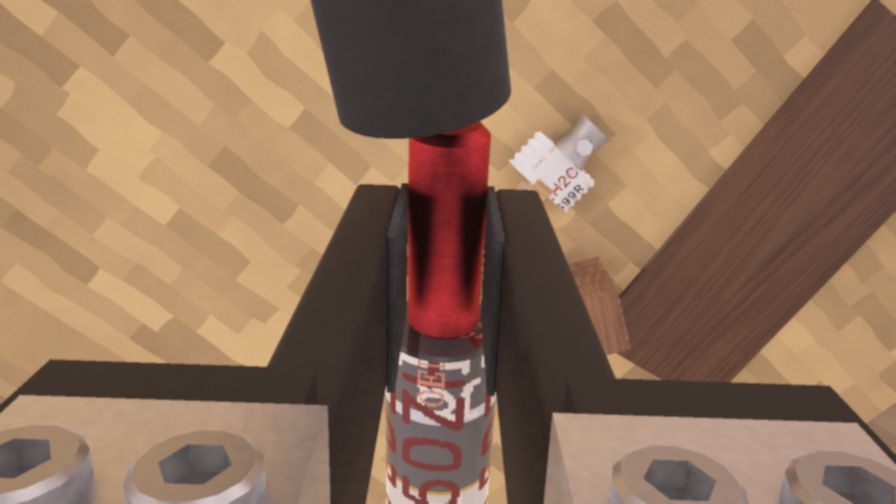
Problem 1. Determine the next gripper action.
Swing the held attachment's rear end 10.1° right and 2.9° to the far side, pivoting on its leading end. Shift the held attachment 4 mm right and 2 mm to the far side. Then slide it straight on.
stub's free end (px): (450, 123)
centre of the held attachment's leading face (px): (424, 103)
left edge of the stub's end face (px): (418, 122)
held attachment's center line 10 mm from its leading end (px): (412, 29)
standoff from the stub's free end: 3 mm
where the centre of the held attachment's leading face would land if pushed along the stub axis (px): (424, 126)
